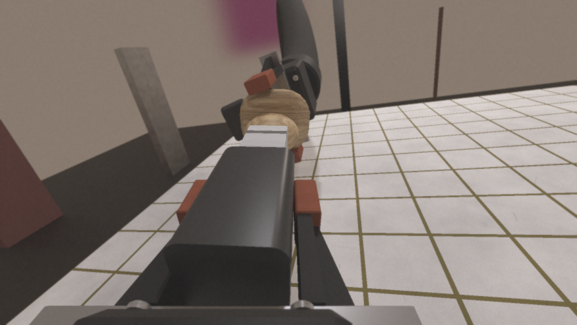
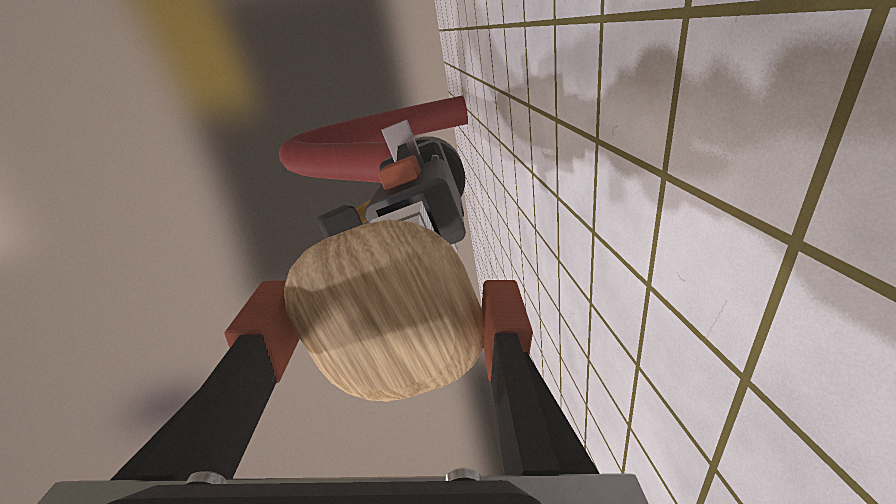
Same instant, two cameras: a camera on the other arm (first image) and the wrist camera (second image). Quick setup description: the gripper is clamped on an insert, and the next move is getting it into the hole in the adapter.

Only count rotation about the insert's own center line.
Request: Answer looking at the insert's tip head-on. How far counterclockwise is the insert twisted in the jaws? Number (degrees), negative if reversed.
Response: -21.0
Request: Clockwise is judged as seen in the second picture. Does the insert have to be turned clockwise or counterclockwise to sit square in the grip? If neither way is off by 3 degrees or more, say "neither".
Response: clockwise
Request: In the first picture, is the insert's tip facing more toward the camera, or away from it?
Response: toward
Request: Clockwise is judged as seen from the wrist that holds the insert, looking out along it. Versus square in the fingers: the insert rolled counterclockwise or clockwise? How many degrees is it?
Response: counterclockwise, 21.0 degrees
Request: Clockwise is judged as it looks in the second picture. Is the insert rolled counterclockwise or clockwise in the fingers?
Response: counterclockwise
